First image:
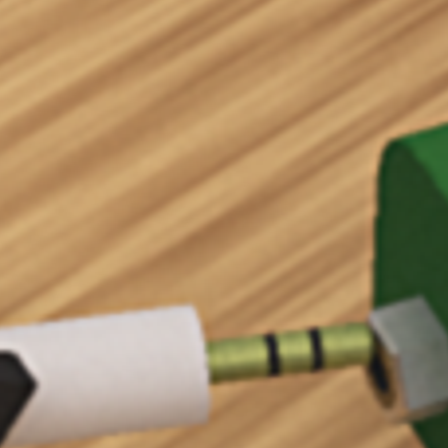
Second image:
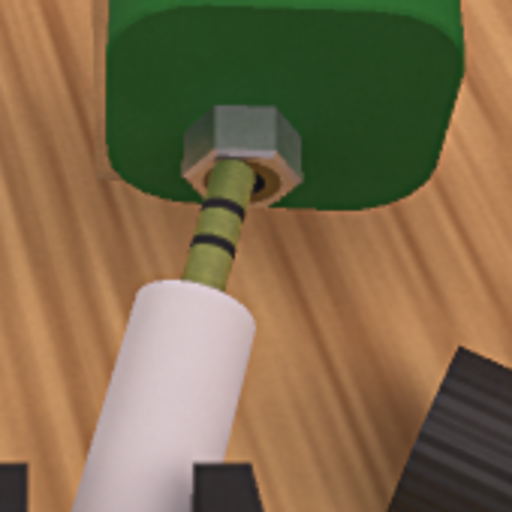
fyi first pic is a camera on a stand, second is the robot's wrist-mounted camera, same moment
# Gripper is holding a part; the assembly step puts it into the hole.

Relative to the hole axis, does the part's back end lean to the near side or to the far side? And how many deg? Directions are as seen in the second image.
near side, 2°

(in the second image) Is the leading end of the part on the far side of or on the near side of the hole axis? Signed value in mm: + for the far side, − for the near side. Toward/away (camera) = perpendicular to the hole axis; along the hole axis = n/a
-2.7

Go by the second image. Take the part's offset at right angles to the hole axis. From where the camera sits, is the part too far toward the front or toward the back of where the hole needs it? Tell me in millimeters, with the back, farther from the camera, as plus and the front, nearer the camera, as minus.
-2.7 mm

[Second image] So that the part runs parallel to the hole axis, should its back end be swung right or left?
right
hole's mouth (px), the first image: [378, 371]
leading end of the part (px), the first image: [371, 342]
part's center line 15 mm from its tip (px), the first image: [185, 366]
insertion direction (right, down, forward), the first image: [0.91, -0.32, 0.27]
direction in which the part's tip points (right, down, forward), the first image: [0.98, -0.14, 0.16]
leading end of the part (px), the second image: [235, 168]
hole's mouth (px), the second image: [242, 182]
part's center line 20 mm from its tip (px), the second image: [175, 384]
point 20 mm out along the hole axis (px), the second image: [241, 407]
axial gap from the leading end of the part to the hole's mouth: 0.4 mm
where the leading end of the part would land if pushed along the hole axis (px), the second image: [235, 164]
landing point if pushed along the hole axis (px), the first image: [376, 341]

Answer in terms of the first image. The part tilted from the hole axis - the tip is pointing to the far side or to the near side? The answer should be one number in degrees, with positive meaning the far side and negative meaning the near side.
-7

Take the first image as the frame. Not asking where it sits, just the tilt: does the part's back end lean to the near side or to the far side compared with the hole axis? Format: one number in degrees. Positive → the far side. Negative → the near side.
7
